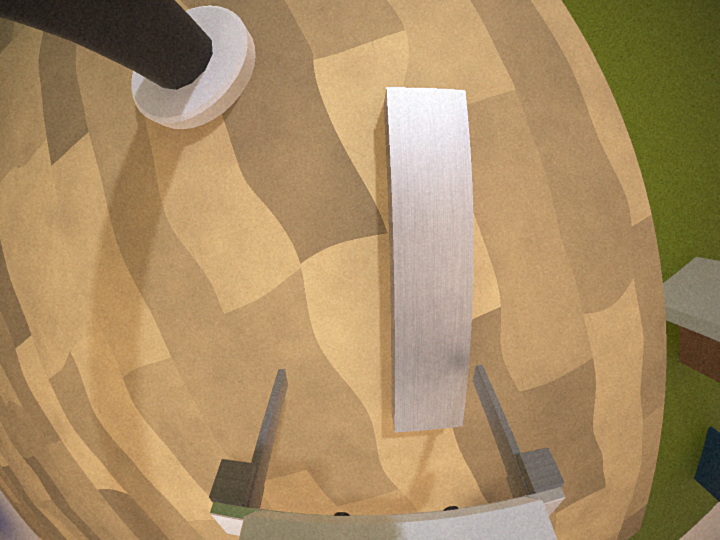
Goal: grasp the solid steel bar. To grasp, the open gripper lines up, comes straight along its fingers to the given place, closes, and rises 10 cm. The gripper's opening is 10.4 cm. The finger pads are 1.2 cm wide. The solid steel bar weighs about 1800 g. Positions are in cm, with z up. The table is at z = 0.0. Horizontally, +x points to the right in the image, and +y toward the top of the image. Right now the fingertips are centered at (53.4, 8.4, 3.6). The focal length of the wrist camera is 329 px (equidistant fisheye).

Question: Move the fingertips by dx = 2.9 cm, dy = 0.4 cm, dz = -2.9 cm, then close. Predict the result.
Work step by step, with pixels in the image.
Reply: Open fingertips: (342, 350) and (500, 344)
Their height above the table: 0.6 cm
Way in: clear.
The fingers overlap it by 2.2 cm from their tips.
Width at the pads: 4.4 cm
Once gripped, the pads press on it head-on.
Weight: about 1800 g
Center of mass: (429, 268)
That's more twist than the pads can resist.
Answer: It swings in the fingers, since they grip too far from its center of mass.

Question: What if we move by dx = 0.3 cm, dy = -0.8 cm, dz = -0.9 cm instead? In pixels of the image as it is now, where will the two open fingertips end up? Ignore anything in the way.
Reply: (297, 382) and (472, 377)

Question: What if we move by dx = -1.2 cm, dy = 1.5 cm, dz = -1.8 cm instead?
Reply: (272, 339) and (447, 338)

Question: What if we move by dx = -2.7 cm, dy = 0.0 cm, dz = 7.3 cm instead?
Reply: (183, 452) and (463, 462)

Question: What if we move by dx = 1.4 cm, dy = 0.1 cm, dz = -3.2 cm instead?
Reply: (319, 352) and (478, 348)

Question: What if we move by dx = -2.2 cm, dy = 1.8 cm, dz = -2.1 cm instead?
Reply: (257, 332) and (431, 331)

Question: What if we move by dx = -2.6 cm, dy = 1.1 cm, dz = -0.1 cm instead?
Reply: (240, 355) and (429, 356)

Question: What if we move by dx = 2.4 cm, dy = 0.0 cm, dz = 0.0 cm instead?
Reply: (330, 378) and (511, 369)
